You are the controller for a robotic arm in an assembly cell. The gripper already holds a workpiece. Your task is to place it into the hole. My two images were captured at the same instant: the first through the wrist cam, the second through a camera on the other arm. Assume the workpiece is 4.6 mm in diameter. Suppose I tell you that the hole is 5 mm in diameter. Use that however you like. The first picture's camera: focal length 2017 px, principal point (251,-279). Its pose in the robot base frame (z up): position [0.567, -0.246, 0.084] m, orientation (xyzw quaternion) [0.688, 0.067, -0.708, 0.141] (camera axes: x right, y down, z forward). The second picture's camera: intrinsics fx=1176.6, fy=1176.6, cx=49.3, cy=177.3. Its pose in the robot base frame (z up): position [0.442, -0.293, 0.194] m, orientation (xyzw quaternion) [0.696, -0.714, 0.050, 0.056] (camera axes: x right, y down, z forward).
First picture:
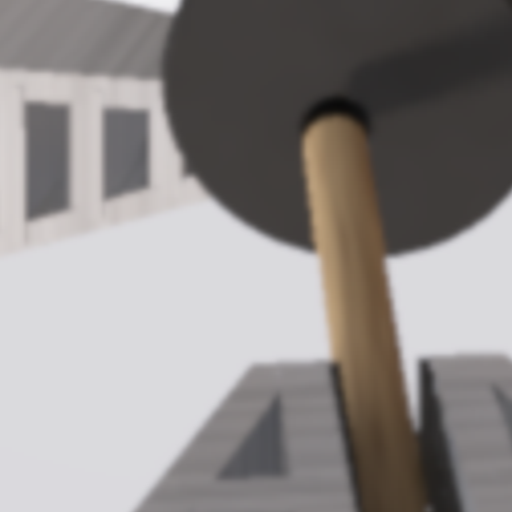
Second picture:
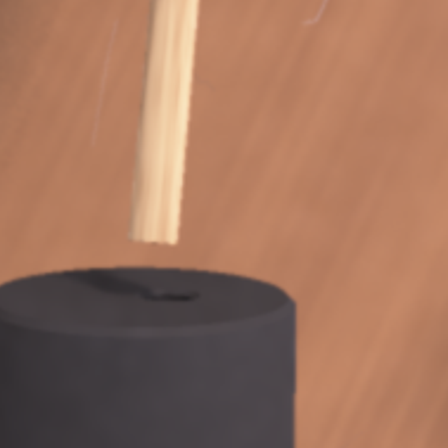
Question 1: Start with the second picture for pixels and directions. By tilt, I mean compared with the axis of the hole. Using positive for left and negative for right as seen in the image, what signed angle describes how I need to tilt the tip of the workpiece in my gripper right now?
-5°
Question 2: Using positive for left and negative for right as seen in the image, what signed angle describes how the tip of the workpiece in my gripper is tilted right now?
5°
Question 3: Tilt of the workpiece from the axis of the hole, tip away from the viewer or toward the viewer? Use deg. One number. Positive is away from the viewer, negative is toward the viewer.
-10
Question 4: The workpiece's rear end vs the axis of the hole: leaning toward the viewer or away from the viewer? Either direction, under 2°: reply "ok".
Away
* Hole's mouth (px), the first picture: (338,127)
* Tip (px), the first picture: (335,143)
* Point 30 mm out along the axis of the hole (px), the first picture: (306,364)
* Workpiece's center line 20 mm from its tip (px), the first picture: (362,328)
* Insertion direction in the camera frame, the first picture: [0.11, -0.30, 0.95]
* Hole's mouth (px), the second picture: (168,295)
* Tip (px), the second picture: (152,242)
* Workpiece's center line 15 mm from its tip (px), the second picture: (166,82)
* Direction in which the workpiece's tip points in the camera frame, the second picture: [-0.10, 0.99, -0.06]
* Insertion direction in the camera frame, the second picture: [0.01, 0.99, 0.10]
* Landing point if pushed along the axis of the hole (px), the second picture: (152,295)
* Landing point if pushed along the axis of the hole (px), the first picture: (339,110)
